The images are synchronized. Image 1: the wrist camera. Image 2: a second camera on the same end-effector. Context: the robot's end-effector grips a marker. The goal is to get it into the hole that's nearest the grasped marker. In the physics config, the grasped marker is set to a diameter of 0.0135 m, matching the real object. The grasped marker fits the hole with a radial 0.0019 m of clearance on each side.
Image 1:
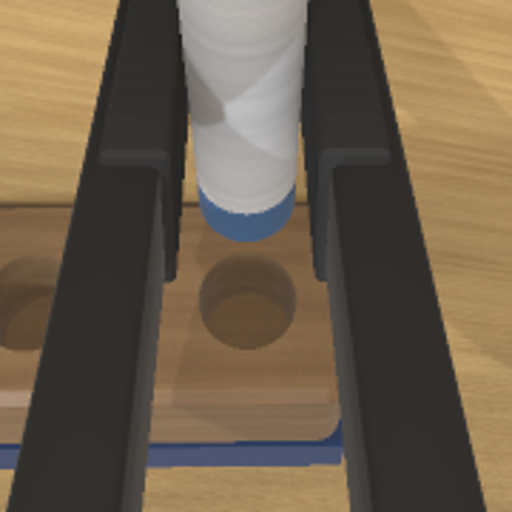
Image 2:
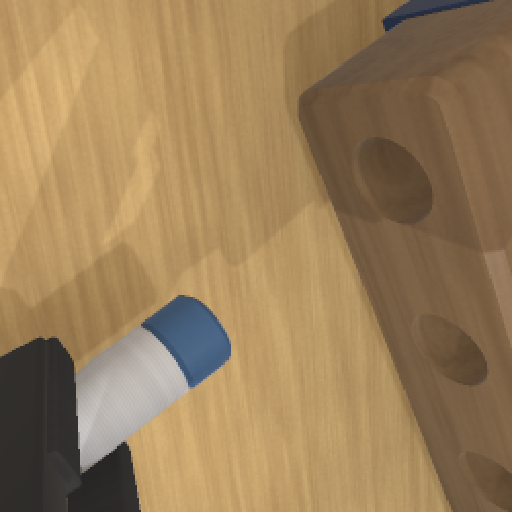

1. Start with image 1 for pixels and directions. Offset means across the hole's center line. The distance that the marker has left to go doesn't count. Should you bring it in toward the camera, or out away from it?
Out away from it
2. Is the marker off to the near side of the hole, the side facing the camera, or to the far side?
near
